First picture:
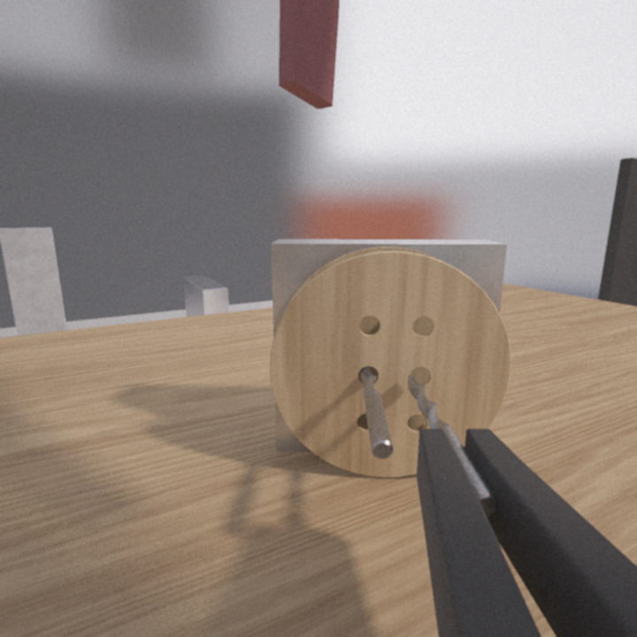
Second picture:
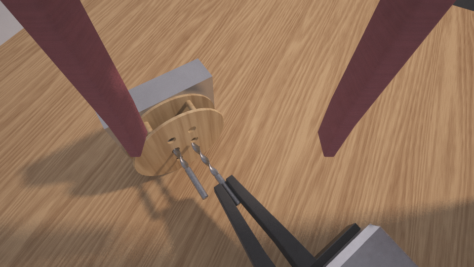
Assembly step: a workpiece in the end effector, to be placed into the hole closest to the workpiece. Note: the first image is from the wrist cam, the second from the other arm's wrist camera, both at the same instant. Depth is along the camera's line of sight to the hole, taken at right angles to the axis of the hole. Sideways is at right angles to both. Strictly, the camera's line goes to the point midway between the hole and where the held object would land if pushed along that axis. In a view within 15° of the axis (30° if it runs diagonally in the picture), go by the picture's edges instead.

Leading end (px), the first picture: x=412, y=380
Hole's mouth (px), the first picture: x=420, y=376
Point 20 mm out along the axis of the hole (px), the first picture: x=431, y=399
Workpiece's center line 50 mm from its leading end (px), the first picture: x=456, y=455
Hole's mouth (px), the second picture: x=194, y=139
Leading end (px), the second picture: x=192, y=143
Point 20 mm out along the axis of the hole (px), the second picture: x=205, y=156
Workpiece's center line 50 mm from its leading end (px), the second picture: x=225, y=185
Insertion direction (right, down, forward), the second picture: [-0.57, -0.74, 0.37]
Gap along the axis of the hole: 2.2 mm
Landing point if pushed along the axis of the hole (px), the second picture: x=191, y=141
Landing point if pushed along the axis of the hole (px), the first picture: x=411, y=378
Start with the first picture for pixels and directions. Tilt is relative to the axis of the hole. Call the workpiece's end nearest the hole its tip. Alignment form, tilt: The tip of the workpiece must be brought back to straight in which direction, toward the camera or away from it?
The tip must be brought back 2° away from the camera.
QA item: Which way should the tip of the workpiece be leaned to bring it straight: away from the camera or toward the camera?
The tip should be leaned 2° away from the camera.
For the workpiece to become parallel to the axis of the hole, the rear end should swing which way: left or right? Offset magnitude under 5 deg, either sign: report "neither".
neither
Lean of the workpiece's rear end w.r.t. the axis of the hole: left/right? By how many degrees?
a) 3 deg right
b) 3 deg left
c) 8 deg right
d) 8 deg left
a
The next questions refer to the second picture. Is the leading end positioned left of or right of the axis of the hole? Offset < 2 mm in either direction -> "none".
Left
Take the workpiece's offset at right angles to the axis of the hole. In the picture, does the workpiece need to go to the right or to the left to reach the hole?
It needs to go to the right.
